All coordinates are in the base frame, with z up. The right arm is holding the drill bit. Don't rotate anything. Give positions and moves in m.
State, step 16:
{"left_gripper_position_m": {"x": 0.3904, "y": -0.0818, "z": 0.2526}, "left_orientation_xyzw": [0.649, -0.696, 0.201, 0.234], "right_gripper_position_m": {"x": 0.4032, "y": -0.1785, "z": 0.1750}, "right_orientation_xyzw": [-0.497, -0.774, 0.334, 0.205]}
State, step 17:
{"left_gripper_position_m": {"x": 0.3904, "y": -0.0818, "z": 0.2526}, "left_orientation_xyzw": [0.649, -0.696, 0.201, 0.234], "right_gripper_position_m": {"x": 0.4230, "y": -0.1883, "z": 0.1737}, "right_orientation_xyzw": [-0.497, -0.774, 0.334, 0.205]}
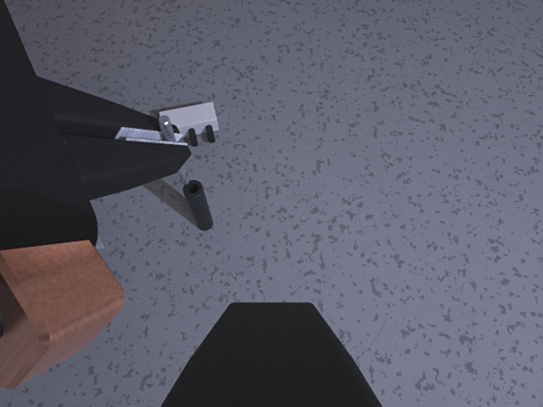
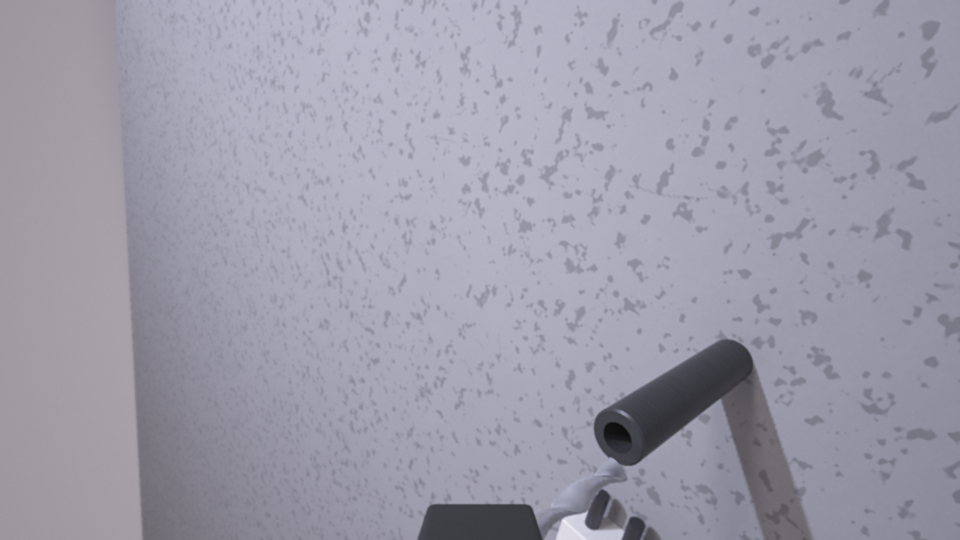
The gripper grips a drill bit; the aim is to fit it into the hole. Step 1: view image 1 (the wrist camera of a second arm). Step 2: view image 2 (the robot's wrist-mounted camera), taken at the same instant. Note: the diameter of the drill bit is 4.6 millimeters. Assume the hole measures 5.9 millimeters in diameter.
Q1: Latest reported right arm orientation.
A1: [-0.497, -0.774, 0.334, 0.205]
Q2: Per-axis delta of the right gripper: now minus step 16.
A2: {"x": 0.0198, "y": -0.0098, "z": -0.0013}
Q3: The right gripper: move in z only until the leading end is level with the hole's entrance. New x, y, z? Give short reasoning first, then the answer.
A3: Now at {"x": 0.4230, "y": -0.1883, "z": 0.1737}
Move by {"x": 0.0000, "y": 0.0000, "z": -0.0037}
x: 0.4230 + 0.0000 = 0.4230
y: -0.1883 + 0.0000 = -0.1883
z: 0.1737 - 0.0037 = 0.1700
Final answer: {"x": 0.4230, "y": -0.1883, "z": 0.1700}
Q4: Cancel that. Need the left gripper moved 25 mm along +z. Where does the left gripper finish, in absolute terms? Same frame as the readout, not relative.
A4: {"x": 0.3904, "y": -0.0818, "z": 0.2776}
